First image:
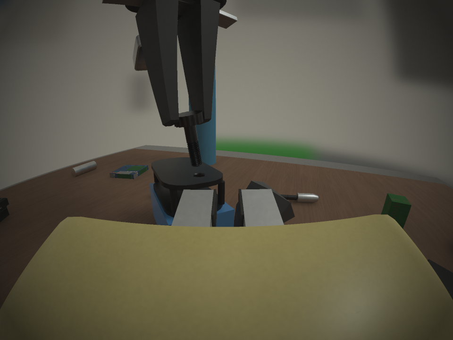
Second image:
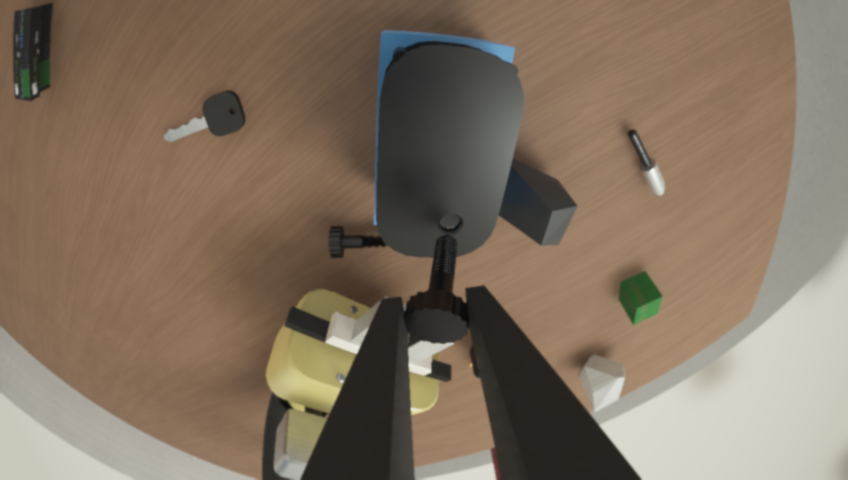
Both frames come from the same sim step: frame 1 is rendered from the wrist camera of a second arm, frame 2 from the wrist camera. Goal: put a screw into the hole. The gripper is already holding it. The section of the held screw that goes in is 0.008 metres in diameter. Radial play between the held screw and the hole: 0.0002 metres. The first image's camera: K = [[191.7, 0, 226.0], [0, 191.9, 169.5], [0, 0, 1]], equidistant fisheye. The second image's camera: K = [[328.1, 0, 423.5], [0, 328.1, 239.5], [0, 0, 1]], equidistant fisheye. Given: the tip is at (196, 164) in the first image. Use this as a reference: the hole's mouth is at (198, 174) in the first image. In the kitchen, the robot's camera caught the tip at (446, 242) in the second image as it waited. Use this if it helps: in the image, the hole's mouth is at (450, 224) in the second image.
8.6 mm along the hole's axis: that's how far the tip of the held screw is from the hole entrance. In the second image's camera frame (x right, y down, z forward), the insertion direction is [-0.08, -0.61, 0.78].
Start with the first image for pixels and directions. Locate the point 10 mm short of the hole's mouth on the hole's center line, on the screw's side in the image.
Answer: (198, 161)

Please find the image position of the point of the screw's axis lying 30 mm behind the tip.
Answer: (189, 122)

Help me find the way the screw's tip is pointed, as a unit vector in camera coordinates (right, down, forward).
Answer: [0.11, 0.88, 0.46]

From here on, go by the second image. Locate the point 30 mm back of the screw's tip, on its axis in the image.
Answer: (437, 310)

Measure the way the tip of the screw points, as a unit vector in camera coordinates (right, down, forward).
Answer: [0.14, -0.67, 0.73]

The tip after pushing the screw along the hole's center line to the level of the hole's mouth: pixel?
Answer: (443, 228)

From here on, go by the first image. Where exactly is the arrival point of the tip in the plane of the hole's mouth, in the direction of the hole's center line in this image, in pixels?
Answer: (196, 176)

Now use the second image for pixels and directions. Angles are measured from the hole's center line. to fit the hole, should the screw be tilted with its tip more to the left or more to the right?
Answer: left

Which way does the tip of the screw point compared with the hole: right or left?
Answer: Right

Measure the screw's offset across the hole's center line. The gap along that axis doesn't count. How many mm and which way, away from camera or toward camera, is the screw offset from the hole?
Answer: 1.1 mm away from the camera.

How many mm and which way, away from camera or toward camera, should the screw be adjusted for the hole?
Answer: 1.1 mm toward the camera.

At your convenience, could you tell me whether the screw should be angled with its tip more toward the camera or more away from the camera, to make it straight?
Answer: Away

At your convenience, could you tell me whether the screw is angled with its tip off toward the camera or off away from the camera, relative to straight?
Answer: Toward

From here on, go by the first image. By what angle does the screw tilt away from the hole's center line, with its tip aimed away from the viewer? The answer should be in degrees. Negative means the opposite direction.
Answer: 10

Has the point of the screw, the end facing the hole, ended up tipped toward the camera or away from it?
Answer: Away from it
